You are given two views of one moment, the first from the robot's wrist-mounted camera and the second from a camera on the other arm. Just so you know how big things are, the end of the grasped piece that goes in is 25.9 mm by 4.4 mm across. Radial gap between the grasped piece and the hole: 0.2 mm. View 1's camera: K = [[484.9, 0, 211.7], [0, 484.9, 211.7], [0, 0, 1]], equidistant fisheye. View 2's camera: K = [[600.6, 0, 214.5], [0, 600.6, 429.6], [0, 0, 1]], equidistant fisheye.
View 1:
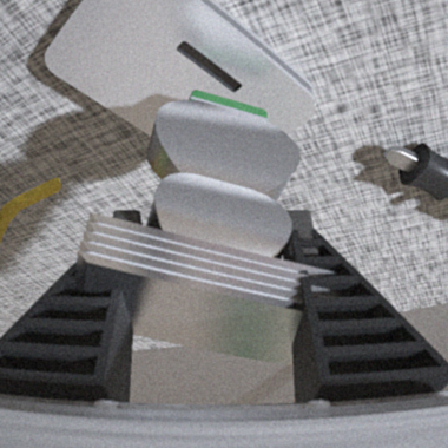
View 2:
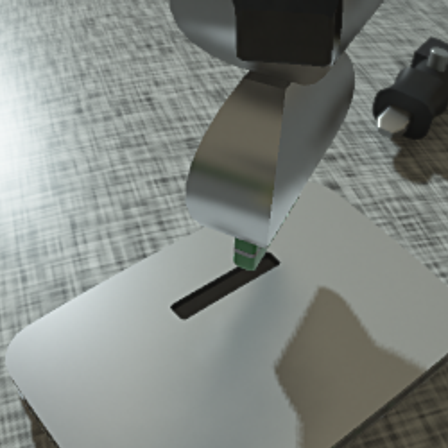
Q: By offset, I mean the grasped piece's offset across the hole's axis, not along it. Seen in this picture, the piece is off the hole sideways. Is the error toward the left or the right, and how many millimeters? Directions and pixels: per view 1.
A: Toward the right, 7.6 mm
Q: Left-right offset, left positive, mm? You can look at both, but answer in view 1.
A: -7.6 mm
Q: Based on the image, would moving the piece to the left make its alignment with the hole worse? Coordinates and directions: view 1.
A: No
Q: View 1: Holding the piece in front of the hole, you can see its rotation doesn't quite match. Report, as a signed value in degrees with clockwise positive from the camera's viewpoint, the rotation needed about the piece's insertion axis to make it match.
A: +26 degrees
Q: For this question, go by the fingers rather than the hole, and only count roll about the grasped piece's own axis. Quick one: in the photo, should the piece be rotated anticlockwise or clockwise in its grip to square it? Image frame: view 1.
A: It should be rotated anticlockwise in its grip.
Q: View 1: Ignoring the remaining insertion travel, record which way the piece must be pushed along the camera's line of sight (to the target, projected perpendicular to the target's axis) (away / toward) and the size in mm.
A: Toward, 5.9 mm
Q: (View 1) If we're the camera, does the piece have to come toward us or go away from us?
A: toward us
